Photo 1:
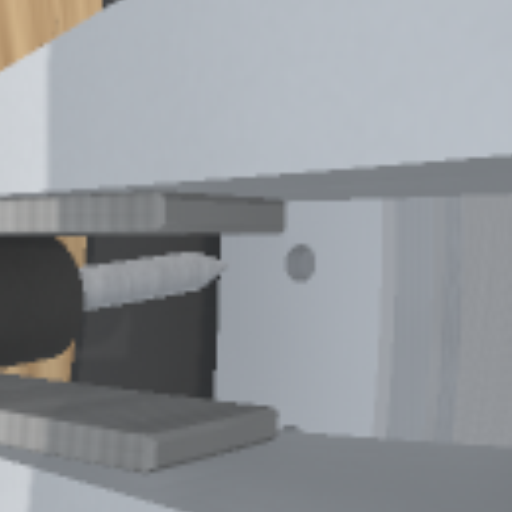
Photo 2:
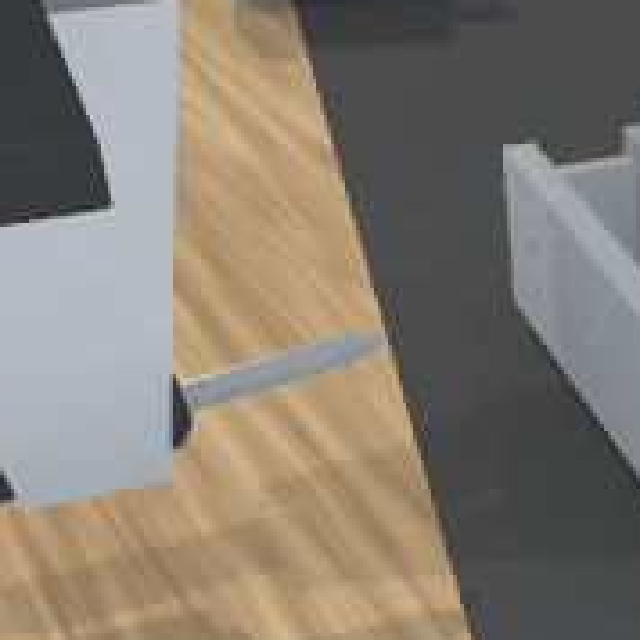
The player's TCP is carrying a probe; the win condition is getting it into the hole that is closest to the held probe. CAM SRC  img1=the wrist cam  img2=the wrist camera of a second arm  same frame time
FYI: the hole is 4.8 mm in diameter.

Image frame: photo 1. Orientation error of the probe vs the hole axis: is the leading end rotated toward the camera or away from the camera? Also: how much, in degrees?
Toward, 3°
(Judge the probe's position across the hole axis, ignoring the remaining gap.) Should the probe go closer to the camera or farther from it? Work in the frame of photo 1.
Farther
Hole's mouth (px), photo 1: (300, 263)
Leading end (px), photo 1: (225, 265)
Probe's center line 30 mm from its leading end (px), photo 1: (30, 296)
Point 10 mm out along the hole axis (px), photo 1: (263, 263)
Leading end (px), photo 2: (388, 336)
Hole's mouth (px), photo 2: (590, 332)
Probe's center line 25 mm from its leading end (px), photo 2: (197, 393)
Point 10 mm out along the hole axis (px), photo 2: (520, 346)
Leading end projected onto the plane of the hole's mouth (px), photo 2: (589, 296)
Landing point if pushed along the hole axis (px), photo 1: (335, 263)
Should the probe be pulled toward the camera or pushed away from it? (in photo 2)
pushed
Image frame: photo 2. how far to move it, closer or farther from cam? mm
farther, 2.8 mm
